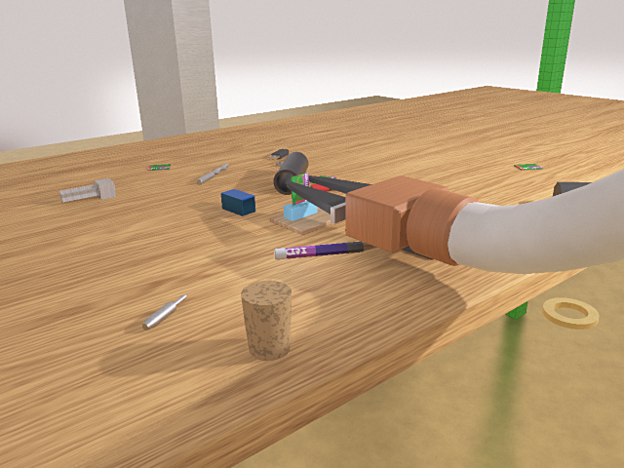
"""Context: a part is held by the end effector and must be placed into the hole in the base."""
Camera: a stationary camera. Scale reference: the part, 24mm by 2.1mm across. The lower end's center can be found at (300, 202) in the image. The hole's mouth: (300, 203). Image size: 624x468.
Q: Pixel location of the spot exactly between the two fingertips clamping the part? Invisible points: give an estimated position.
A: (297, 180)

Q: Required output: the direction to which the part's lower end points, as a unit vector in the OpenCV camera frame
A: [0.02, 0.92, 0.39]

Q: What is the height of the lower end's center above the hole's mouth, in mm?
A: 1

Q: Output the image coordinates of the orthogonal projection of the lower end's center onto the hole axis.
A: (300, 202)

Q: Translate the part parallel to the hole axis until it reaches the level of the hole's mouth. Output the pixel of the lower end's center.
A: (300, 203)

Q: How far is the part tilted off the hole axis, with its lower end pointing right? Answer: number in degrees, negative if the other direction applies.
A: -0.1

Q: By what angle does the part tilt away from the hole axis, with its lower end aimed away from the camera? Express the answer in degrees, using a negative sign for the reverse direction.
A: +0.2

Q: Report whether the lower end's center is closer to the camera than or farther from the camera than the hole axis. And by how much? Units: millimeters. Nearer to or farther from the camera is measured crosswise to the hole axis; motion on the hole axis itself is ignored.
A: Hard to tell from this view: somewhere between 9 mm closer and 6 mm farther. A closer look or another angle would help.
